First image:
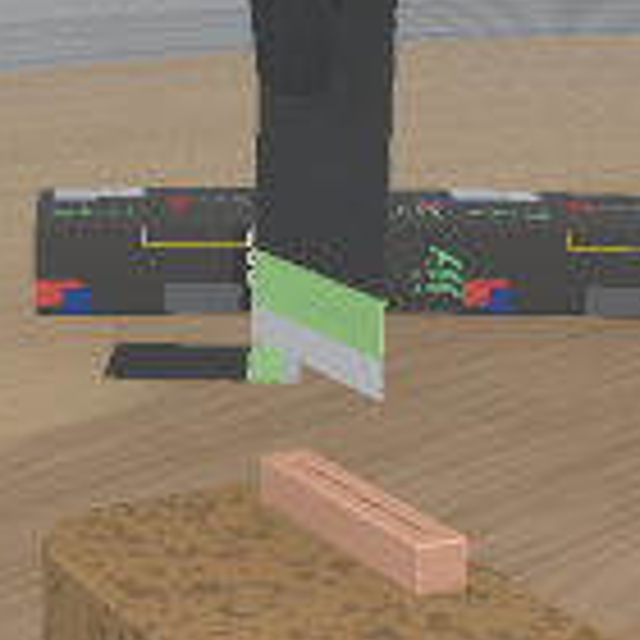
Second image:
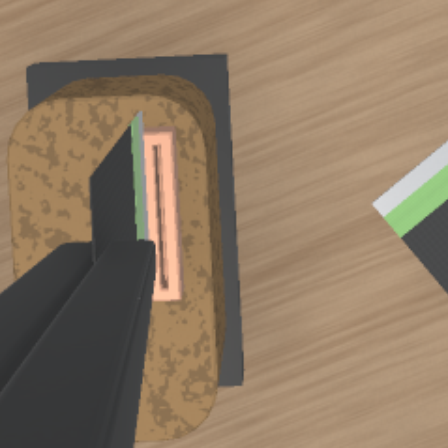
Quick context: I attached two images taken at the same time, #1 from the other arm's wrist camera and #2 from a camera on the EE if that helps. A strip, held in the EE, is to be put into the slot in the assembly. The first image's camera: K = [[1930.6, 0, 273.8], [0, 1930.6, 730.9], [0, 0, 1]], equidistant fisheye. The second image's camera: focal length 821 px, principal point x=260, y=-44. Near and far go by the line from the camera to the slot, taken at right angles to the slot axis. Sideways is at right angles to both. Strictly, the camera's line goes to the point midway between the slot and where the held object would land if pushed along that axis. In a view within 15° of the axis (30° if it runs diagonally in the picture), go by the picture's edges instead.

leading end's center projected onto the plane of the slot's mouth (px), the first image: x=309, y=468
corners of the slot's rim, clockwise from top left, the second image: x=153, y=146, x=159, y=146, x=167, y=288, x=161, y=288

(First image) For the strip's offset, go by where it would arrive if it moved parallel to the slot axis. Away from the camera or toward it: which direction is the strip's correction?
Toward the camera.

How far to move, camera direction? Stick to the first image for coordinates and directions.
7.5 mm toward the camera.
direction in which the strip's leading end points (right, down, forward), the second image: [0.02, -0.03, 1.00]
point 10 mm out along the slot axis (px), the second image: x=151, y=237
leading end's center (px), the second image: x=144, y=186
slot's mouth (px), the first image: x=359, y=493
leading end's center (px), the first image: x=312, y=366
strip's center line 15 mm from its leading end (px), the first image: x=317, y=225
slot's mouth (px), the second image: x=160, y=217

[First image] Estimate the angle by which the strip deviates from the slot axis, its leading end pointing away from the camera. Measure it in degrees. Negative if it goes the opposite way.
0
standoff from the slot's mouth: 11.2 mm

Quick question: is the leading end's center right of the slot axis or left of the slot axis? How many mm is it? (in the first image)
5.2 mm left

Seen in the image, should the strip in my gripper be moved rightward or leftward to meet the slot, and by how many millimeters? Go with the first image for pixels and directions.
Rightward, 5.2 mm
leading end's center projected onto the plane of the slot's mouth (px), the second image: x=155, y=168
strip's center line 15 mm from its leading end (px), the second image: x=128, y=217
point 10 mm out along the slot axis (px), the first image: x=362, y=399

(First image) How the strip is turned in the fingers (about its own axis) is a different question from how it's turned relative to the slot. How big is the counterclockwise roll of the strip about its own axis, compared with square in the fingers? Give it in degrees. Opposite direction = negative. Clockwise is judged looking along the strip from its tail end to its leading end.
0

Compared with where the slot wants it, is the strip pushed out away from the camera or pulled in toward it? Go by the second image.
Pulled in

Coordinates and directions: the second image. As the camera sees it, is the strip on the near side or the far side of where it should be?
the near side
